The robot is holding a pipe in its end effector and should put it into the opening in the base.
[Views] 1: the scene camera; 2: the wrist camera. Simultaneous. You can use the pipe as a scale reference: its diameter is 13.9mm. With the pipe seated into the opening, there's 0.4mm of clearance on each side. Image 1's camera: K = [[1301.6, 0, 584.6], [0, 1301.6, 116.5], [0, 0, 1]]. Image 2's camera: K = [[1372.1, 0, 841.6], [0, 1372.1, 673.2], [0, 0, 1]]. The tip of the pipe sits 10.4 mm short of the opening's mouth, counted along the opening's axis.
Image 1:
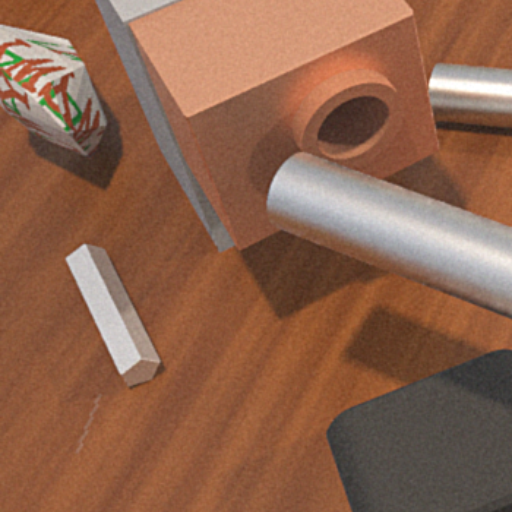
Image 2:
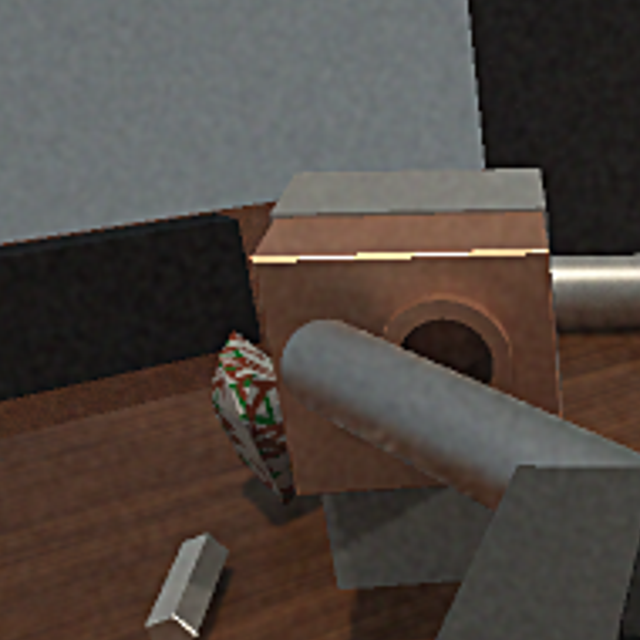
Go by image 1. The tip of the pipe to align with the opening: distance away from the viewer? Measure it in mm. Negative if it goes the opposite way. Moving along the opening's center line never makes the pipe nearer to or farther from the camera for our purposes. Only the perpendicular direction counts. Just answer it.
7.2

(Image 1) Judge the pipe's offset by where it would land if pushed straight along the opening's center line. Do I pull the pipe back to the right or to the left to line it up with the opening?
right

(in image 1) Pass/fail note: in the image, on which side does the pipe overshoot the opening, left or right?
Left

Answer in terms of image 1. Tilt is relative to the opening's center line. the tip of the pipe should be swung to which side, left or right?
right
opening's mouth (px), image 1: (354, 127)
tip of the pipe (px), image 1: (292, 190)
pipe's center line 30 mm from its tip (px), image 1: (440, 246)
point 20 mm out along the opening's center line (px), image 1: (404, 197)
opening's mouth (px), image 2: (446, 365)
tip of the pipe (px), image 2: (327, 366)
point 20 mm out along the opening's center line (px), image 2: (442, 406)
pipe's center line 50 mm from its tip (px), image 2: (503, 453)
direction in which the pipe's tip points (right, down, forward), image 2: [-0.68, -0.36, 0.64]
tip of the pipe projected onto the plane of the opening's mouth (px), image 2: (333, 345)
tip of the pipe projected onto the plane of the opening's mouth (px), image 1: (267, 153)

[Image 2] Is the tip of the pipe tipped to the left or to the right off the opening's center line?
left

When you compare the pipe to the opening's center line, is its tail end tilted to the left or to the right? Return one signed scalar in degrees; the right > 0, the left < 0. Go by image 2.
28
